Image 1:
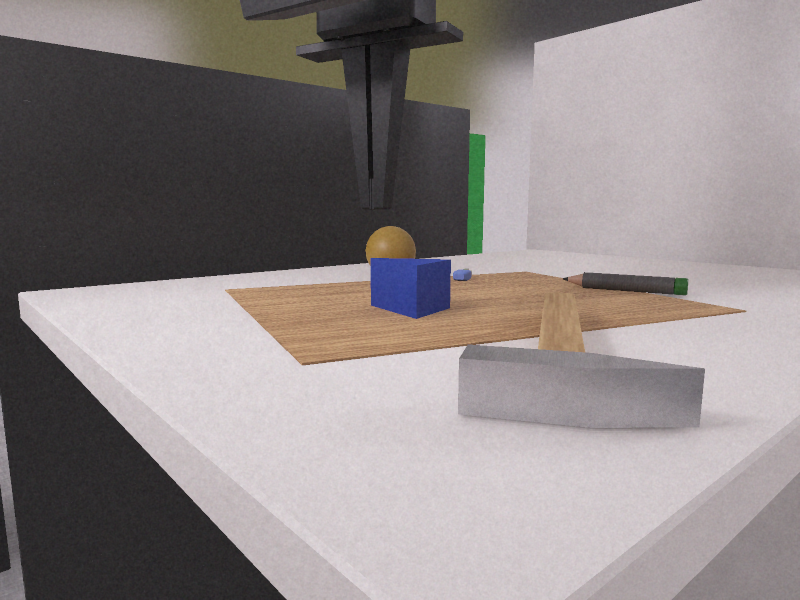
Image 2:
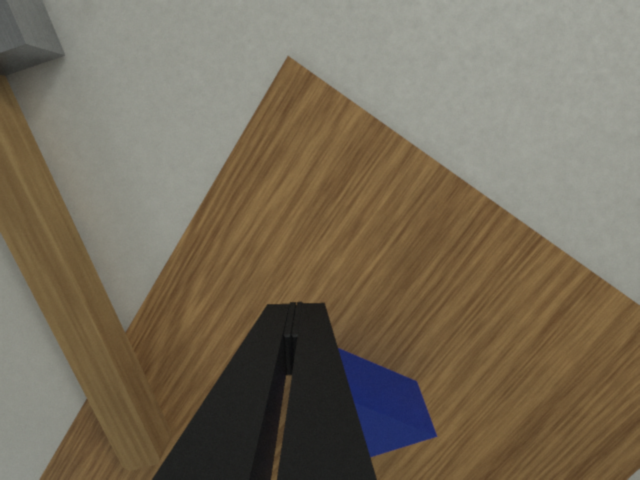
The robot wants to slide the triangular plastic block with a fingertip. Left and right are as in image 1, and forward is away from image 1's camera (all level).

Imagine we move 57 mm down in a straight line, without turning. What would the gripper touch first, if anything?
Nothing
